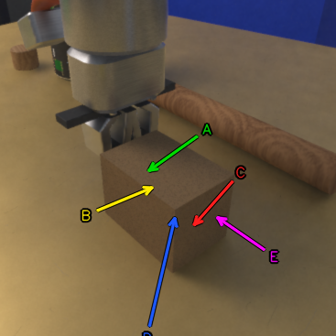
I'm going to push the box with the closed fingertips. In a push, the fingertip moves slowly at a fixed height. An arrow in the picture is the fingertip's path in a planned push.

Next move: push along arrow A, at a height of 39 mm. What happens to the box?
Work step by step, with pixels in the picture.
The push goes from [196, 136] to [149, 170].
In the picture, it goes mostly left.
The center of mass is at [163, 195]. Projected to the push's height, it's at [164, 176].
The push's line passes above the center of mass.
Pushing left, above the center of mass, turns it counterclockwise.
Answer: It slides, and turns counterclockwise by about 25° (seen from above).
